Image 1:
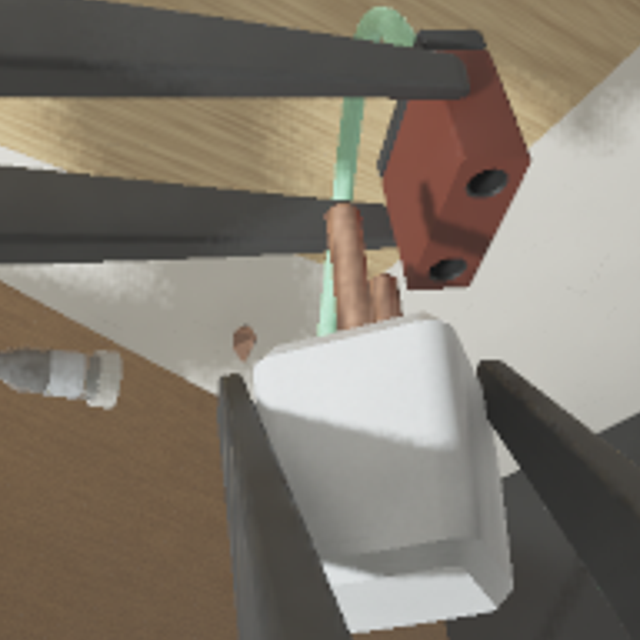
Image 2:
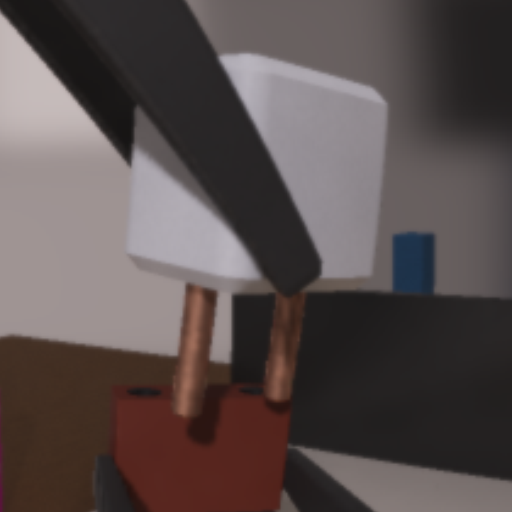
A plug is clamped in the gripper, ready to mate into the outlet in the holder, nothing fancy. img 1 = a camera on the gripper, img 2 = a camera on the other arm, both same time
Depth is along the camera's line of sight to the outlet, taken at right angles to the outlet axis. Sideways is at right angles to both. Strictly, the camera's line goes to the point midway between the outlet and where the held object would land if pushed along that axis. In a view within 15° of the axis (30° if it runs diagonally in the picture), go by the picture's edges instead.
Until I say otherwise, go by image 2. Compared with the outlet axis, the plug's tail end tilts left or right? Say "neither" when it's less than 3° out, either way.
Right

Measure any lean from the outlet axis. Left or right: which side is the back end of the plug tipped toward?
Right

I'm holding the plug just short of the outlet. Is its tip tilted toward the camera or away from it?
Away from the camera.

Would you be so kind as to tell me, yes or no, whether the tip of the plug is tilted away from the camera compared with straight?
Yes

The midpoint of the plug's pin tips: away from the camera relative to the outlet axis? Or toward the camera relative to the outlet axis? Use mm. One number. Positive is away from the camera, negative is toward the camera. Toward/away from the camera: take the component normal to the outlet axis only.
-14

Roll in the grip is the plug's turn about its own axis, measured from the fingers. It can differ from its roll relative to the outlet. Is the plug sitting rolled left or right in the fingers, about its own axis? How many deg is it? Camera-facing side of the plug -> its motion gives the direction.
Right, 30°

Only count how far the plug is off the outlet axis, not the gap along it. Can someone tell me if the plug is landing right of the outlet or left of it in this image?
It's landing right of it.

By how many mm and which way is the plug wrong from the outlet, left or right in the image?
5 mm right

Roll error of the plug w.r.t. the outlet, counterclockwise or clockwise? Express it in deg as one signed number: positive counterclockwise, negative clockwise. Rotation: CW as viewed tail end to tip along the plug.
29

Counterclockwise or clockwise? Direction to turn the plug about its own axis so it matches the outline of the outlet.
Clockwise
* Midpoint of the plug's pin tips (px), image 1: [363, 247]
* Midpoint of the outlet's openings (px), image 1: [466, 229]
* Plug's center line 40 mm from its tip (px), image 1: [394, 544]
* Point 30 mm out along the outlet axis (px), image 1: [521, 429]
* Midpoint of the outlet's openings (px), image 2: [201, 391]
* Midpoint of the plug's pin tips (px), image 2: [233, 406]
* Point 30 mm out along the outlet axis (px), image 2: [208, 205]
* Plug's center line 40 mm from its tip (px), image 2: [265, 125]
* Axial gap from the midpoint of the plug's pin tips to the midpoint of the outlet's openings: 1 mm
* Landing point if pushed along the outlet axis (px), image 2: [232, 415]
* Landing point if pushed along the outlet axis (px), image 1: [361, 238]

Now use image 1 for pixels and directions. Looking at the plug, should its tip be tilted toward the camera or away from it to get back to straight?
away

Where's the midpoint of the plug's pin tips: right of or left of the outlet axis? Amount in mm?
Left, 14 mm

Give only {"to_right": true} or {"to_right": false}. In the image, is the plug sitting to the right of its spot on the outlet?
{"to_right": false}
